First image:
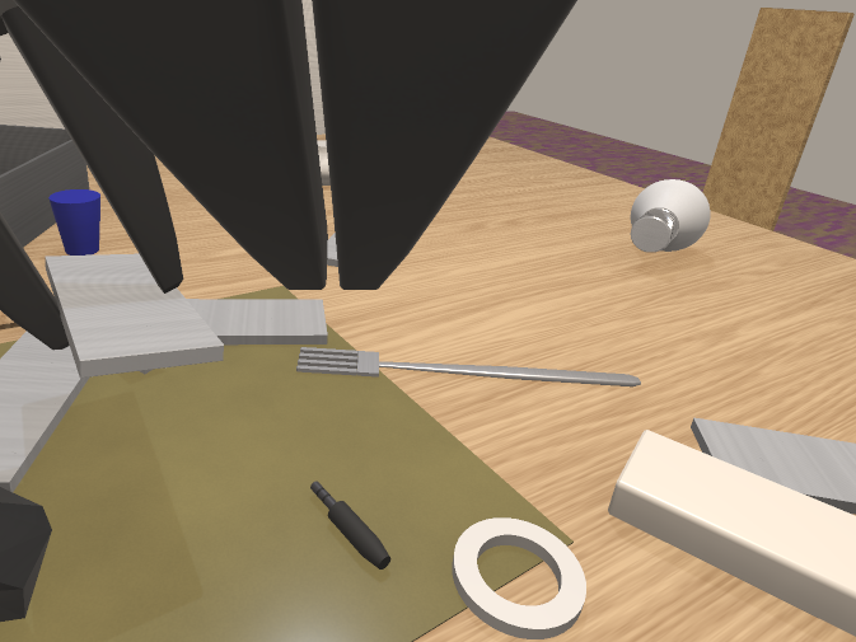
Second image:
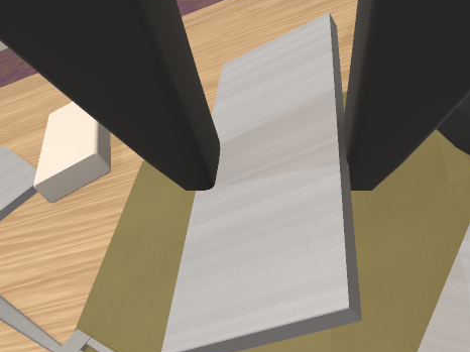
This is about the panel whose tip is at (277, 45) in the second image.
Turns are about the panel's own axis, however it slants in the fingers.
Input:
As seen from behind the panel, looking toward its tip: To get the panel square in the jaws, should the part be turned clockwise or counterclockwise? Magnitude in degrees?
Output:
Clockwise, 28°
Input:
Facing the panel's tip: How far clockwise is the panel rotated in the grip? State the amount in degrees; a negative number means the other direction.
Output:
28
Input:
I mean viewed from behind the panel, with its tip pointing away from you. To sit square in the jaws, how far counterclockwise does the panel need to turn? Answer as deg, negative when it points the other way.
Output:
-28
